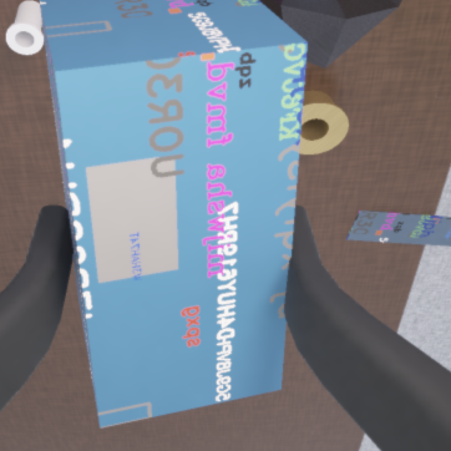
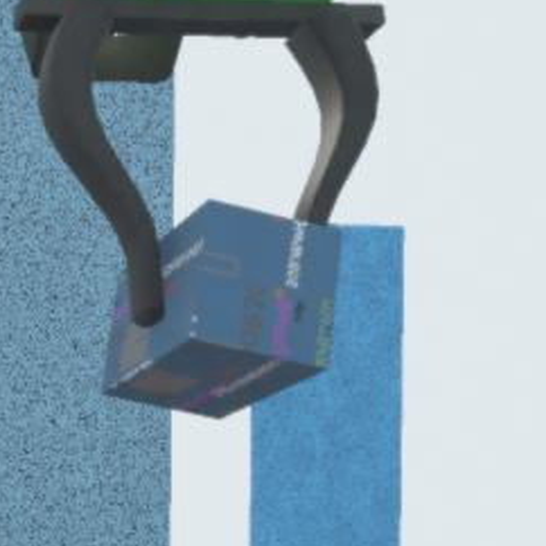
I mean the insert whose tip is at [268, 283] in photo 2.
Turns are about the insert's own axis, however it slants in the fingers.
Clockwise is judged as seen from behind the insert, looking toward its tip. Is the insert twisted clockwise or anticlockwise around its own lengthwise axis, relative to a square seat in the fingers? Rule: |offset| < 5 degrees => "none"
anticlockwise

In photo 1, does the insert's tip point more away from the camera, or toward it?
away

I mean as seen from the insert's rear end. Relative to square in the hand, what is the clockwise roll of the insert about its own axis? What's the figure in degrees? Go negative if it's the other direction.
-13
